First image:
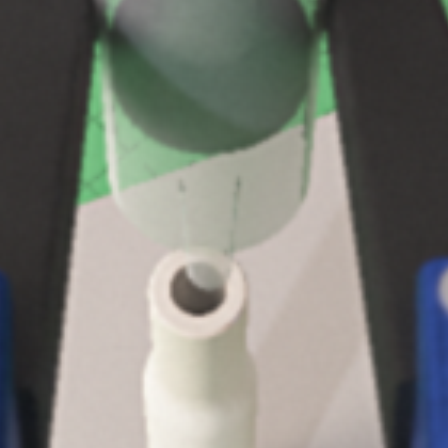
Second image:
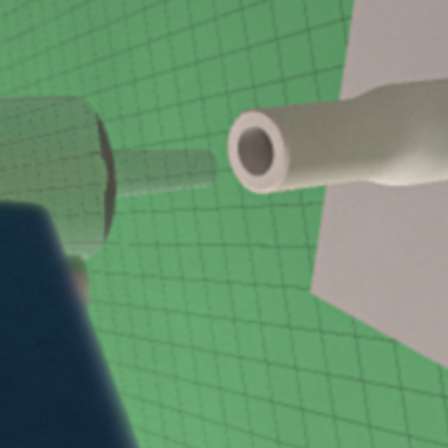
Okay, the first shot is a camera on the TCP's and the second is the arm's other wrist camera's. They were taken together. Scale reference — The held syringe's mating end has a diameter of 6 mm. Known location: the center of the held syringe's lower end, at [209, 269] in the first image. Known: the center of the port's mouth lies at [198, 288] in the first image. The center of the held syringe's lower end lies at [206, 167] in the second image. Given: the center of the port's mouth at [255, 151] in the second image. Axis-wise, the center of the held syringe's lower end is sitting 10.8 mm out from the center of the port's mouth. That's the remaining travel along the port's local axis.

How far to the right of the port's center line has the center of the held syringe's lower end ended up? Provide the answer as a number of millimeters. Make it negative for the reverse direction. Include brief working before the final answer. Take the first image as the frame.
Leading end at [209, 269], port at [198, 288]
Gap along the axis ≈ 10.8 mm
Pushed straight in, it lands at [210, 316]
Its miss has a component of 10.9 px to the right
Scale that way ≈ 8.64 px/mm
Offset = 10.9 / 8.64 = 1.3 mm
Answer: +1.3
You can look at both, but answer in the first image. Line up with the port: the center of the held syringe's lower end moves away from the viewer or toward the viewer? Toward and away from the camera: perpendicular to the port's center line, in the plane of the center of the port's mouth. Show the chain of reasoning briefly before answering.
The first image: leading end at [209, 269], port at [198, 288]
The second image: leading end at [206, 167], port at [255, 151]
Let g be the gap along the axis, d the offset away from the first image's camera, and s the offset to the right in the first image
s ≈ 1.3 mm
In the first image it looks 1.9 mm out along the axis: 0.46 g + 0.89 d - 0.01 s = 1.9
In the second image it looks 6.0 mm out along the axis: 0.76 g + 0.48 d - 0.44 s = 6.0
Solving: g = 10.8 mm, d = -3.4 mm
Answer: away
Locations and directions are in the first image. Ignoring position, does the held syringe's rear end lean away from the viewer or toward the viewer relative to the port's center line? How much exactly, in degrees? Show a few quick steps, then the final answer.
If it were straight, the held syringe would be seen about 28° from end-on
It's seen about 31° from end-on
Its rear end leans 31 - 28 = 3° away from the viewer, so its leading end points toward the viewer
Answer: away, 3 deg
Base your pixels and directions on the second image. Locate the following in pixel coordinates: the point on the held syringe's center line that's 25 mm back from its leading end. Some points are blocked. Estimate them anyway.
[28, 180]
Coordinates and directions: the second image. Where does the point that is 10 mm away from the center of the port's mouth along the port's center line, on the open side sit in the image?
[193, 158]
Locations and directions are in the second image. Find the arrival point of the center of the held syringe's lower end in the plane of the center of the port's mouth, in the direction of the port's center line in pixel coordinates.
[274, 159]
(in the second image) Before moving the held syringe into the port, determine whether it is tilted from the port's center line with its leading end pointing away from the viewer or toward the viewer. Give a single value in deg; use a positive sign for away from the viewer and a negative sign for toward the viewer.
-2
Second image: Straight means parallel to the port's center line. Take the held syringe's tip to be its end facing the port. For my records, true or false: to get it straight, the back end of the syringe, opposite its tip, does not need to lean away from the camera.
True
